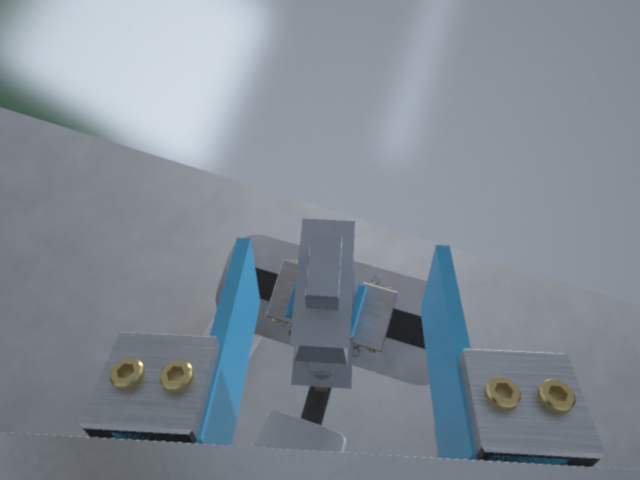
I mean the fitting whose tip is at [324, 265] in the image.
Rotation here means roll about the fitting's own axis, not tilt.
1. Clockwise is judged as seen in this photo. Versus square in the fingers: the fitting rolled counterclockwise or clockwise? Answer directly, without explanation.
counterclockwise

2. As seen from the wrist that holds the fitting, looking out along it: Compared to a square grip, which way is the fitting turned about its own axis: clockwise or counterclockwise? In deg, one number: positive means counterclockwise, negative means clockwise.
-14

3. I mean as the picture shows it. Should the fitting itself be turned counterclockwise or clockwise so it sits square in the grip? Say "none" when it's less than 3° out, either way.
clockwise
